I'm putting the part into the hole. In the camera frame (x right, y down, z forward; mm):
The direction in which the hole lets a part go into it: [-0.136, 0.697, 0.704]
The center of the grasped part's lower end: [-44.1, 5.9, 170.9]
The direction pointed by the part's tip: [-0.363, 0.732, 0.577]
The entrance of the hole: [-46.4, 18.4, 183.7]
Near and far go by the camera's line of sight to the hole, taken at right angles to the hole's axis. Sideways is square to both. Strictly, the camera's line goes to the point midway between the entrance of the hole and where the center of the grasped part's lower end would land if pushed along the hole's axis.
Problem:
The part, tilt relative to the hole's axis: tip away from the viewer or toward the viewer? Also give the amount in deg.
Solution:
toward, 4°
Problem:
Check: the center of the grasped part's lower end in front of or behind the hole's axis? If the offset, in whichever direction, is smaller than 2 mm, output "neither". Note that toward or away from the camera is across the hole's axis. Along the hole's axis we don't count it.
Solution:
neither
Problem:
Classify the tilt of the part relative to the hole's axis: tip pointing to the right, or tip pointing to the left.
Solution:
left
